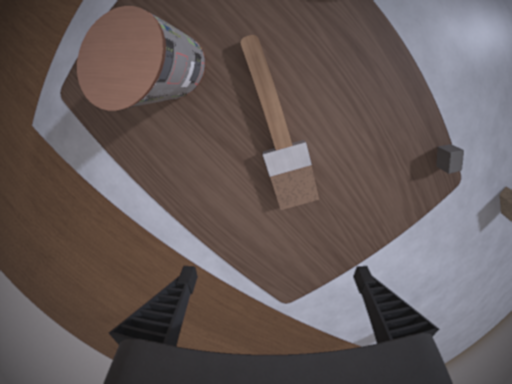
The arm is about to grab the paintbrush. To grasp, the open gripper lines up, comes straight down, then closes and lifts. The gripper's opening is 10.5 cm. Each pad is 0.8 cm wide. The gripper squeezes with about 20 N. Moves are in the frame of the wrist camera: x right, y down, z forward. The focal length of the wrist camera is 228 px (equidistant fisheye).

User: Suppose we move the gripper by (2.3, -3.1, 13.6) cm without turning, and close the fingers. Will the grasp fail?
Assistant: Yes

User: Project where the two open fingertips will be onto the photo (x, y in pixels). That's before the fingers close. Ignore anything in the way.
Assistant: (242, 209) and (327, 210)
